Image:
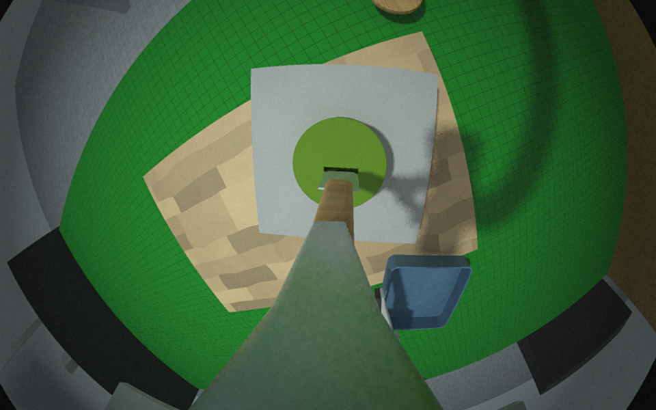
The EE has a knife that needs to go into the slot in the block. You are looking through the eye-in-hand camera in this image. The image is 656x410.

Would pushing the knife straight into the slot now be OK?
Yes. It's lined up and straight, so slide it straight in.
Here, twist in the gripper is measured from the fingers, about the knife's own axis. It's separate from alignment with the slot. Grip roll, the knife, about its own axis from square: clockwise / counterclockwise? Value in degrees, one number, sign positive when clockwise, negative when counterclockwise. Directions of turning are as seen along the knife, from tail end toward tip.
0
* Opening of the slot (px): (341, 170)
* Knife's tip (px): (341, 171)
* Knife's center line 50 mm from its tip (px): (338, 192)
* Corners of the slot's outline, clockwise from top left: (323, 166), (358, 168), (358, 173), (323, 171)
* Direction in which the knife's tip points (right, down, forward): [0.12, -0.38, 0.92]
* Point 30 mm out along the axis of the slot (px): (339, 179)
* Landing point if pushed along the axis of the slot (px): (341, 170)
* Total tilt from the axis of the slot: 0°
